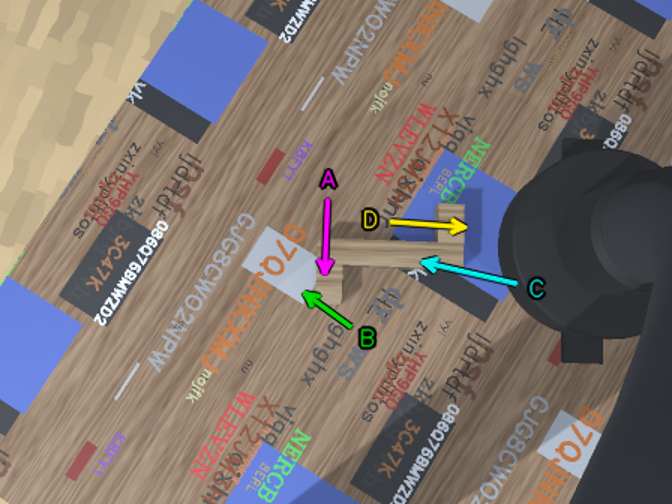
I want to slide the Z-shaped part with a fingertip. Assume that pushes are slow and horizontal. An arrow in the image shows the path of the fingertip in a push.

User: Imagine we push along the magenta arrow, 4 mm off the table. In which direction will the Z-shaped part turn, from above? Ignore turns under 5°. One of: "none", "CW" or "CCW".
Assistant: CCW
